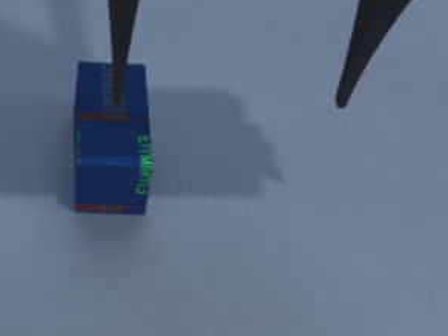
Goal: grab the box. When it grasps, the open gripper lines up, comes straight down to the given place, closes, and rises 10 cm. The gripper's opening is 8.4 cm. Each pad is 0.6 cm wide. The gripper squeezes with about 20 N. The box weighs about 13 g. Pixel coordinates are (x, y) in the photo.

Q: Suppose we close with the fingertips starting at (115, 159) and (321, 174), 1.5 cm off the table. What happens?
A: A finger hits the box on the way in.
